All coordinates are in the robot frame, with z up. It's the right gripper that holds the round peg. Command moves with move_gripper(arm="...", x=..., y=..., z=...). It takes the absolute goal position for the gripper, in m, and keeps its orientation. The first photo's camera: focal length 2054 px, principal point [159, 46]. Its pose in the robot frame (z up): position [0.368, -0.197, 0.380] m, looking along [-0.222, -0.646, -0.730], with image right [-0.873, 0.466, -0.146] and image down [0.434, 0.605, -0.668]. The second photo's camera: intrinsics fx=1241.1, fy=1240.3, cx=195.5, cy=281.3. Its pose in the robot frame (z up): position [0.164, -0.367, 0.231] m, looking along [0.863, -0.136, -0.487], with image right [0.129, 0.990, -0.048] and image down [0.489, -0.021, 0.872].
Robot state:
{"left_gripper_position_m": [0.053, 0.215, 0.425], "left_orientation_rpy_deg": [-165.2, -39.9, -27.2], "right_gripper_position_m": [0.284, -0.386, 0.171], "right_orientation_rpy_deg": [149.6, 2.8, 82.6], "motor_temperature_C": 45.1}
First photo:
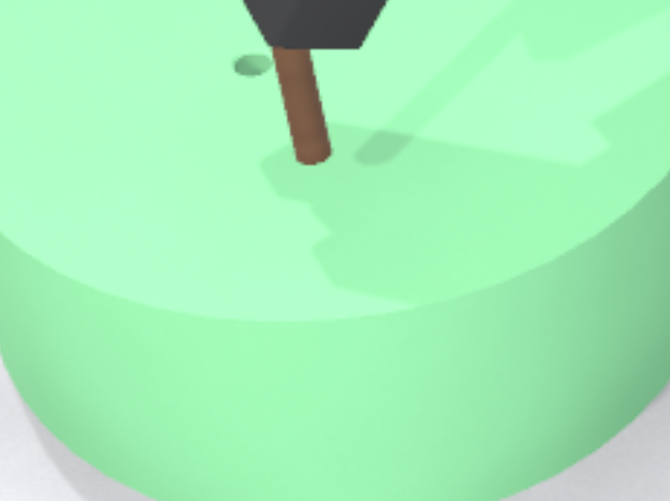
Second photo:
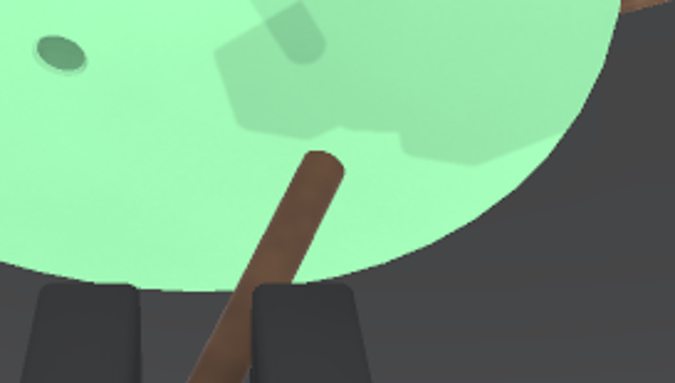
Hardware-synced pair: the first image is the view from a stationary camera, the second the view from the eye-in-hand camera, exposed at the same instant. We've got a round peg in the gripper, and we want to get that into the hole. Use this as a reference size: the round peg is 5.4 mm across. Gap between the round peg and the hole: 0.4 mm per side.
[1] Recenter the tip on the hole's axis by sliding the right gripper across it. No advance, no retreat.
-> move_gripper(arm="right", x=0.277, y=-0.420, z=0.166)
